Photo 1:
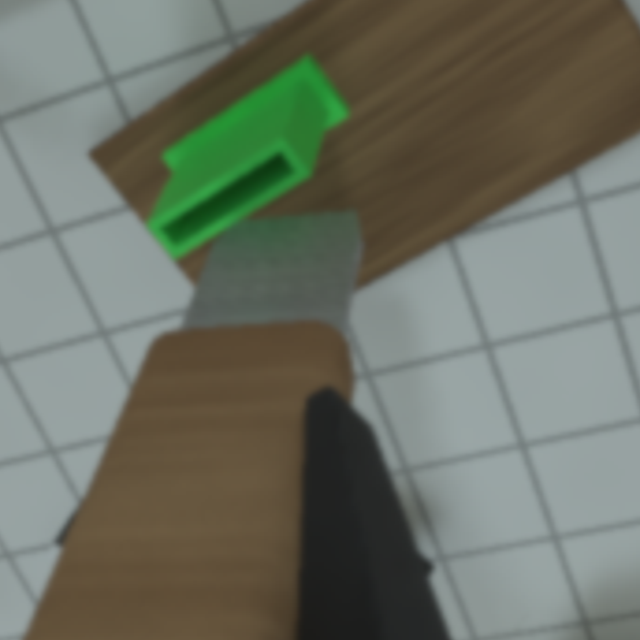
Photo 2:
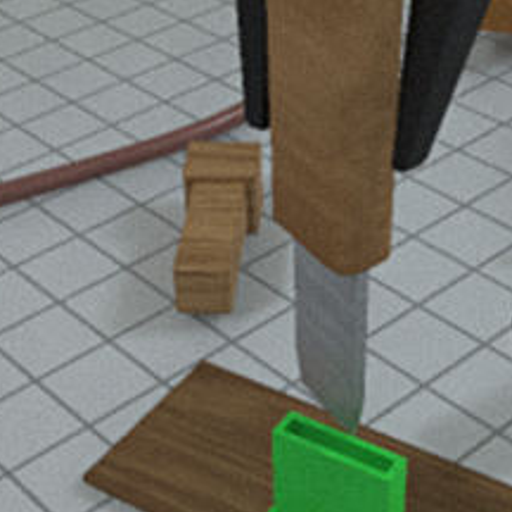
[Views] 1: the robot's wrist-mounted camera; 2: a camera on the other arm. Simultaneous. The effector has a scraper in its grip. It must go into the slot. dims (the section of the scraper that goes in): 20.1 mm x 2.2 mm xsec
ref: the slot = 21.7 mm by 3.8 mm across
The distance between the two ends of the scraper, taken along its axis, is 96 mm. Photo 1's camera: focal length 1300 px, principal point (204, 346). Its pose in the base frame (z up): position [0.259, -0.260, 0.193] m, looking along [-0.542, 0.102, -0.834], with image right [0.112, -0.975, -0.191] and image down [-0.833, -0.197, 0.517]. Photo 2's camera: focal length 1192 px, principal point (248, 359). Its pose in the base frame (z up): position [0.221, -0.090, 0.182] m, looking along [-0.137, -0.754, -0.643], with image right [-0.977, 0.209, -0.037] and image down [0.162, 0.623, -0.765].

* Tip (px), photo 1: (294, 219)
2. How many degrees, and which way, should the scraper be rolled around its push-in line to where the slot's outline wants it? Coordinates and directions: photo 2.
27° counterclockwise.
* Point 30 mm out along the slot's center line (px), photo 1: (182, 306)
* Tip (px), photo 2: (328, 407)
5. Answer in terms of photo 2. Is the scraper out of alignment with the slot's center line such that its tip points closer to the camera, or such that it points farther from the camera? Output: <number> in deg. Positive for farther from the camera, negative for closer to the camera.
0
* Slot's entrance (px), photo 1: (226, 200)
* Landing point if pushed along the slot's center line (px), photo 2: (328, 408)
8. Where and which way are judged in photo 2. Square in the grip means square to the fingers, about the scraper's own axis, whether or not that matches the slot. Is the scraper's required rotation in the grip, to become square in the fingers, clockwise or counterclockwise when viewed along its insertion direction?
Counterclockwise
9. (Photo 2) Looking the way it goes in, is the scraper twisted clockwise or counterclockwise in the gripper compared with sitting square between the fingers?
It's twisted clockwise in the gripper.
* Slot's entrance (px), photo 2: (338, 444)
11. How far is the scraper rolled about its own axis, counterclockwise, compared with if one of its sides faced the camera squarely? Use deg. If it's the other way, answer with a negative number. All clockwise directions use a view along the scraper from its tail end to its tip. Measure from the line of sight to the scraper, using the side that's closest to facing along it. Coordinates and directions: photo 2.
33
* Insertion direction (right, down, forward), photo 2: [0.04, 0.77, 0.64]
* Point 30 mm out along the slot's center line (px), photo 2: (340, 314)
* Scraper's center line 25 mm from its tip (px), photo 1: (268, 308)
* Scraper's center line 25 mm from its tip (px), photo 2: (329, 301)
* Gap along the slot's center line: 0 mm
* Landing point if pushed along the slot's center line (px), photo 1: (294, 218)
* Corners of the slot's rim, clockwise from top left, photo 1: (159, 227), (280, 150), (296, 172), (175, 247)
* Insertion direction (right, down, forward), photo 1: [0.19, -0.52, 0.83]
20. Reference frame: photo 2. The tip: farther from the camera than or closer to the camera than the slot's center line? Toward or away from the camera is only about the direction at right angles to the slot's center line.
Farther
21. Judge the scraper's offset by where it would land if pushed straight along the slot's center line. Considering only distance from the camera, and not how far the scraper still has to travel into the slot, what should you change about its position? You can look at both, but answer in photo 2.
Move it closer to the camera
